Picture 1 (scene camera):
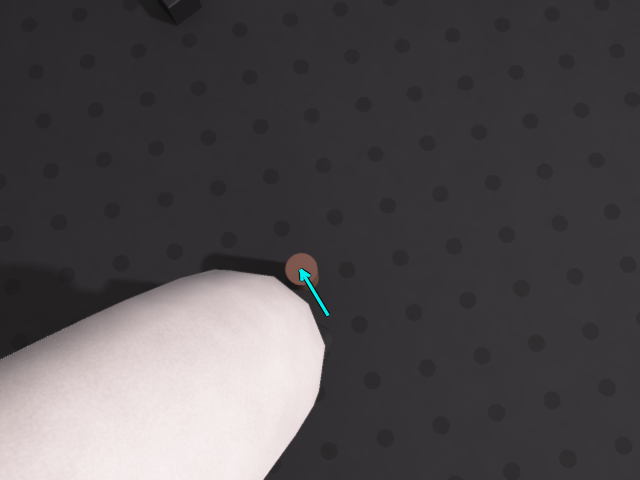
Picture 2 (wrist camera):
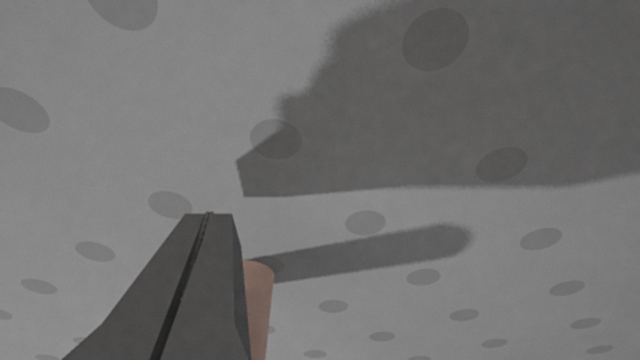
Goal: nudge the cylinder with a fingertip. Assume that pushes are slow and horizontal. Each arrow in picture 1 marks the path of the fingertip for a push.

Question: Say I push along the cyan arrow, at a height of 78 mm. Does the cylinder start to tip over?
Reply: Yes.

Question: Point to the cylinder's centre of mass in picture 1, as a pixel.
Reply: (303, 274)
